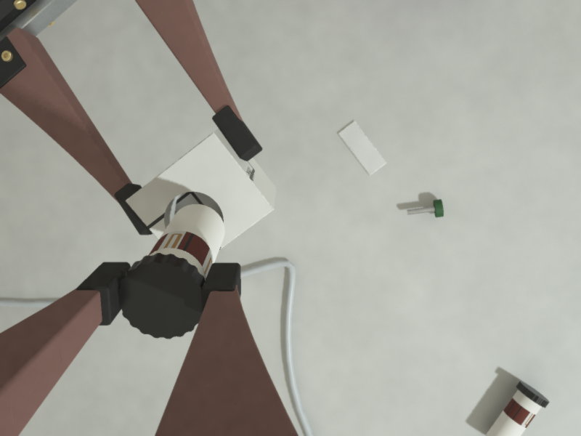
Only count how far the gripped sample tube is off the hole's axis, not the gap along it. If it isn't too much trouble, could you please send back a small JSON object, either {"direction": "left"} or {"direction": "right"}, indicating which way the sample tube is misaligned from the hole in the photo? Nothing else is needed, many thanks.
{"direction": "right"}
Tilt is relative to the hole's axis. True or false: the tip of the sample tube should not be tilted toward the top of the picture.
True
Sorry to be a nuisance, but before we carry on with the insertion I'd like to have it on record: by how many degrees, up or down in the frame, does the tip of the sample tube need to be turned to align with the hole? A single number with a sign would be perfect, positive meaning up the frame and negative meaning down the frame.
-7.7°
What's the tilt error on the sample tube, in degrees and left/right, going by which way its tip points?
2.8° right
